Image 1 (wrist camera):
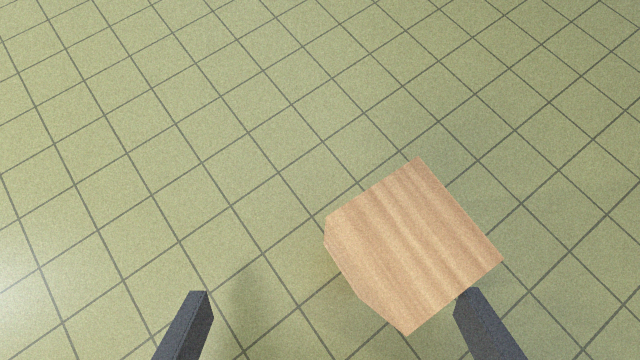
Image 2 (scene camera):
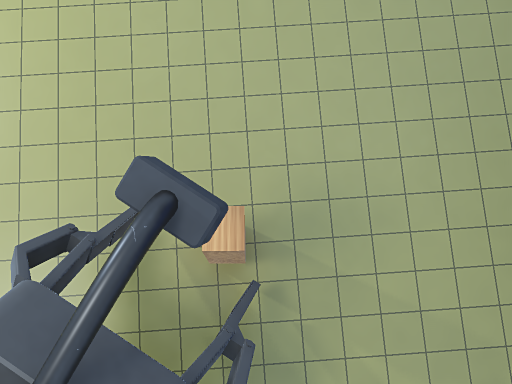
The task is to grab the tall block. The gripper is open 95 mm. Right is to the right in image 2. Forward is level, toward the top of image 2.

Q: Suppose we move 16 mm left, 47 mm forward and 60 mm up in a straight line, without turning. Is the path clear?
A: No.
